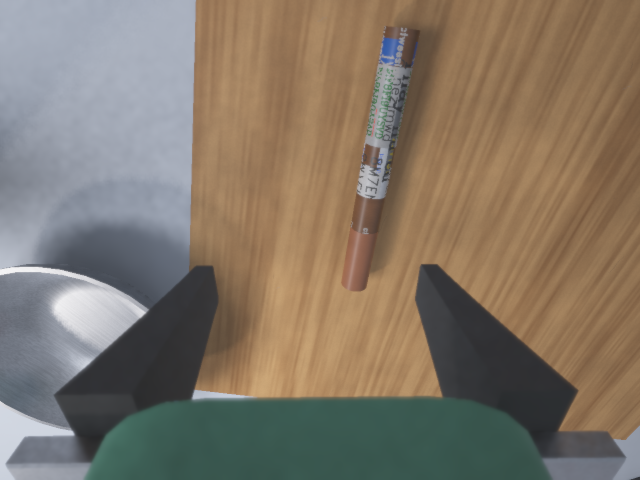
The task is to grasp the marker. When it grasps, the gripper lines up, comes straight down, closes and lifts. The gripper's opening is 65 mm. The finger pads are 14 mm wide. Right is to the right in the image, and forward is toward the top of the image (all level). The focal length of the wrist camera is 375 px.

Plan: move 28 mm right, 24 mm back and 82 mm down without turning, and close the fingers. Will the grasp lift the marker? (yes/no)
no

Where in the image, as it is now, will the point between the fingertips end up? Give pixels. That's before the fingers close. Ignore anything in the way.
(367, 228)

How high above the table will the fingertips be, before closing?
18 mm
